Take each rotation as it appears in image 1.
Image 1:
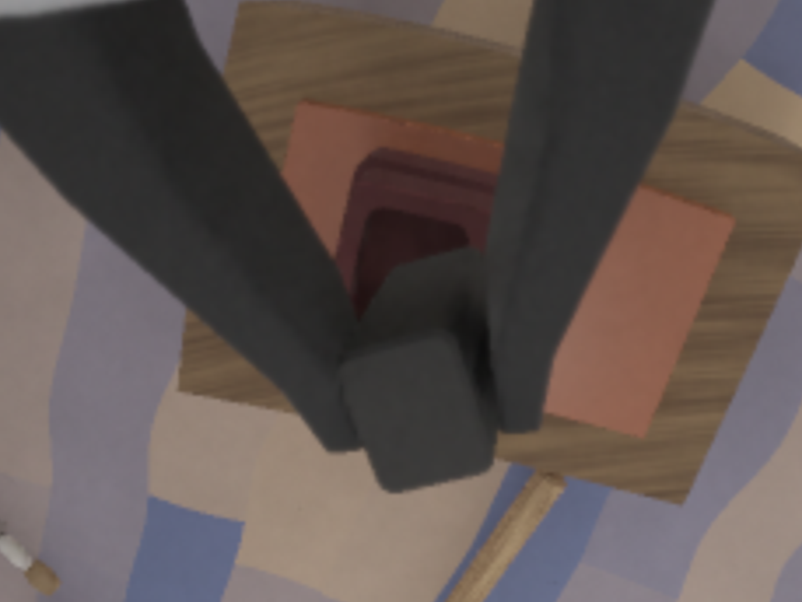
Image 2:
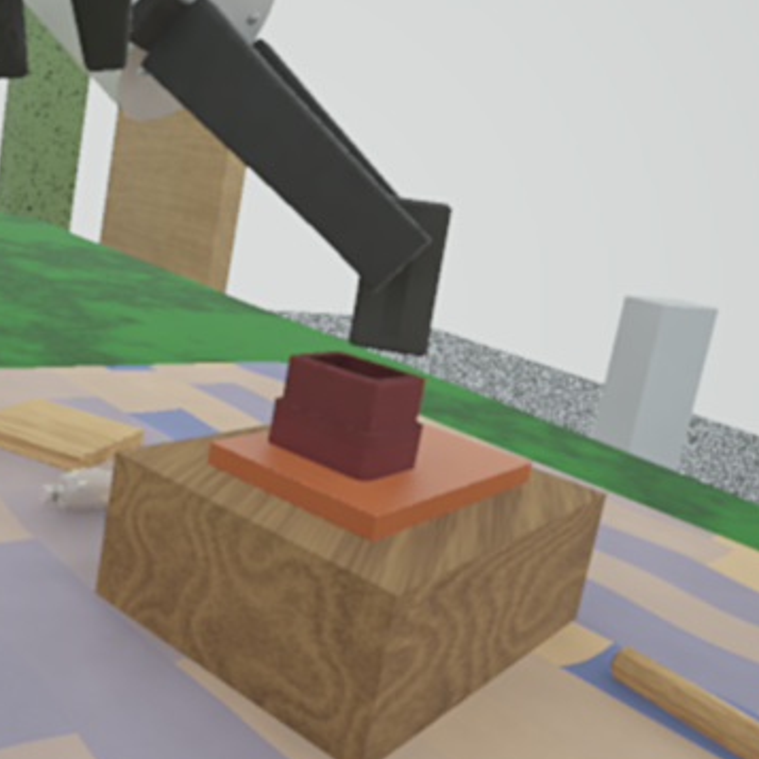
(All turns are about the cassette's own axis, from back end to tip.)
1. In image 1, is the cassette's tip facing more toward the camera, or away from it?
Away

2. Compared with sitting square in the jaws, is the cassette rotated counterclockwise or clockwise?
Counterclockwise

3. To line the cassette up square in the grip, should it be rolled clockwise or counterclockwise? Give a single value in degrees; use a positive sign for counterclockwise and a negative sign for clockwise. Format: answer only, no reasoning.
-11
